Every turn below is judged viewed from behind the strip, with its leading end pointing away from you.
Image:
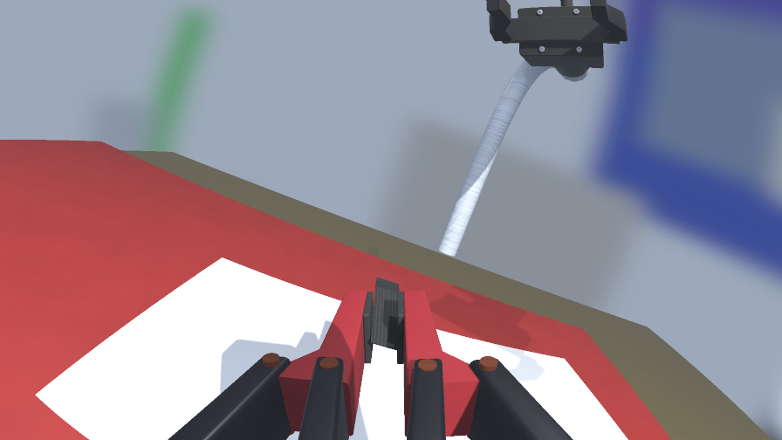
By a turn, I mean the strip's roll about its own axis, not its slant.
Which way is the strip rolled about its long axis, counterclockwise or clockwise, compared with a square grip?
clockwise
